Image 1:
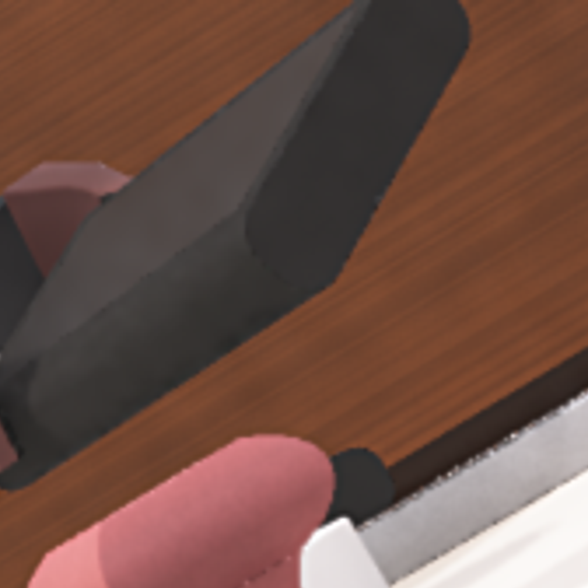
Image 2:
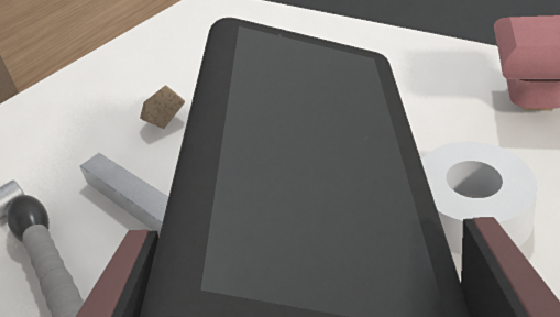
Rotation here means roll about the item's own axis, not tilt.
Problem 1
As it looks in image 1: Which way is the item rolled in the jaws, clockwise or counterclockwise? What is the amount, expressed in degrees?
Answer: counterclockwise, 18.9 degrees
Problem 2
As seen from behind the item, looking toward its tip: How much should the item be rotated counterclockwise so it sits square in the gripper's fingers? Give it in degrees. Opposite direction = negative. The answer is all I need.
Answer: 18.9
